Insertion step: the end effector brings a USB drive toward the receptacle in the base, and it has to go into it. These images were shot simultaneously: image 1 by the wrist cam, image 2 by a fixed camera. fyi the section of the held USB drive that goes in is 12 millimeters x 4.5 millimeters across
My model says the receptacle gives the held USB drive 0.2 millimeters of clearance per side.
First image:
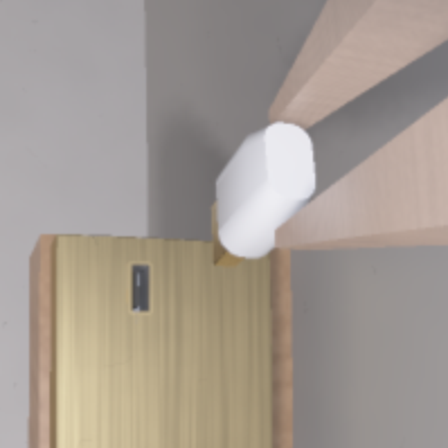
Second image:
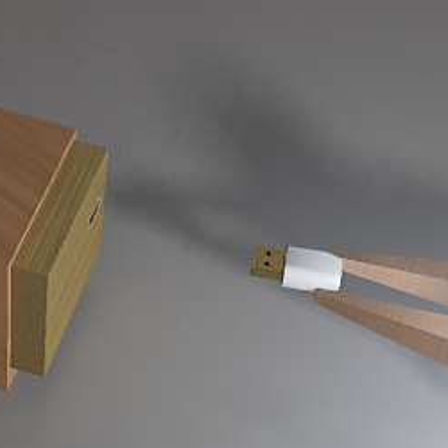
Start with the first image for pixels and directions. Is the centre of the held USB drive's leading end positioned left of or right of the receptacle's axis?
right

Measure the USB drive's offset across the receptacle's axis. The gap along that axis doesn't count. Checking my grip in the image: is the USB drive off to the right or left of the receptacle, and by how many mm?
Right, 1.7 mm

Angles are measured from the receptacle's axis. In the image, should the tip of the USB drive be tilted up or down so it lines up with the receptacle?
up

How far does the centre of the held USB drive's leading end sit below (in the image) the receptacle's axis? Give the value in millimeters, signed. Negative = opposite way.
+0.1

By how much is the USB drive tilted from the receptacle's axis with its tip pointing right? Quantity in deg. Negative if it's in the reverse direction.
0
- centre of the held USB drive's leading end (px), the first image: (223, 236)
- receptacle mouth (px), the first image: (140, 287)
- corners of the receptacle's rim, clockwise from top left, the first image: (131, 264), (149, 265), (149, 311), (131, 311)
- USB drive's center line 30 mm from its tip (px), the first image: (281, 170)
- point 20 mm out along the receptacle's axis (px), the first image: (159, 274)
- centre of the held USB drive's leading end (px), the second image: (252, 260)
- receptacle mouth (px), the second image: (93, 213)
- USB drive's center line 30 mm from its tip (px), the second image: (330, 273)
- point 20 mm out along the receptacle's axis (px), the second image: (143, 227)
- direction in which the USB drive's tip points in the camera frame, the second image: [-0.99, -0.16, 0.03]
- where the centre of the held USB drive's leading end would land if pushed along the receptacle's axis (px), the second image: (93, 216)
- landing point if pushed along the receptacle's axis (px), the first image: (147, 288)

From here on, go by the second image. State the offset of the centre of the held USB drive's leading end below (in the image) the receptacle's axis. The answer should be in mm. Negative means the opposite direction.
+1.2

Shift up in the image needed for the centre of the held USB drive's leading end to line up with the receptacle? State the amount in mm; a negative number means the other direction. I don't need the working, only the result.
+1.2

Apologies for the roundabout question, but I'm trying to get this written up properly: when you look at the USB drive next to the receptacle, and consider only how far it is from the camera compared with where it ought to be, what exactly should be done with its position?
Move it closer to the camera

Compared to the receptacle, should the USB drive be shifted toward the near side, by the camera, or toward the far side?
Toward the near side, 1.2 mm.
